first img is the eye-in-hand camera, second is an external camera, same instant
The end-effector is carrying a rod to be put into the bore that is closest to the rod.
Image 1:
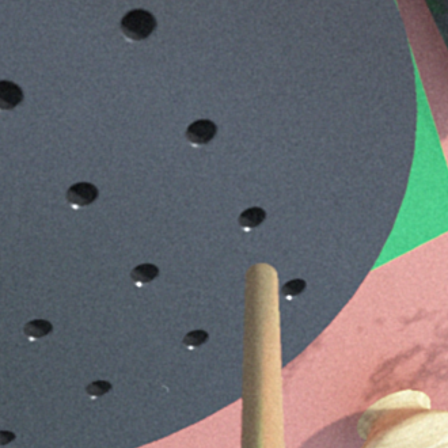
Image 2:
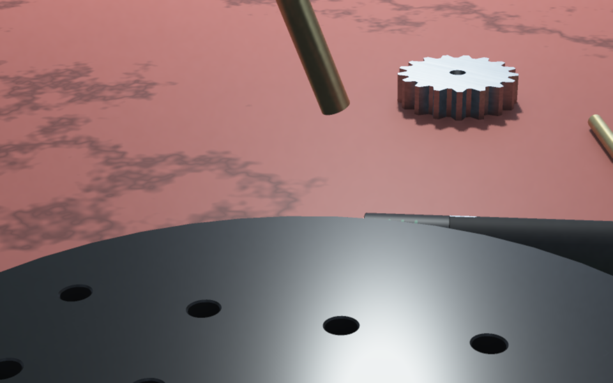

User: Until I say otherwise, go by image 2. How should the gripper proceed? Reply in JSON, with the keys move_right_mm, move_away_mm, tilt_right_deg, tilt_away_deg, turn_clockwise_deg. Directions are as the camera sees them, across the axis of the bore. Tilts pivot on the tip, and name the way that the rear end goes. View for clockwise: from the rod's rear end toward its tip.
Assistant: {"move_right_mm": 0.4, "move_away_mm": -0.3, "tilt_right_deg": 19, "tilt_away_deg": 5, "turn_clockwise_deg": 0}
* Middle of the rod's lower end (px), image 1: (261, 277)
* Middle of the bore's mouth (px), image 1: (201, 133)
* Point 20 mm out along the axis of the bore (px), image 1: (224, 188)
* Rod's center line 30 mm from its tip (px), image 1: (261, 400)
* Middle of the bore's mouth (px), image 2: (341, 325)
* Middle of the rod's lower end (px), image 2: (335, 107)
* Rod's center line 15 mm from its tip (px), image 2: (306, 33)
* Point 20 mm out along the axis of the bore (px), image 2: (339, 234)
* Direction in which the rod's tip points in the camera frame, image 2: [0.36, 0.81, 0.46]
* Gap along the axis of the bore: 45.5 mm
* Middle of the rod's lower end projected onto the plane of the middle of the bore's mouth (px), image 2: (339, 324)
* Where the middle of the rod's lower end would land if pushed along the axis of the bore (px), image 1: (201, 130)
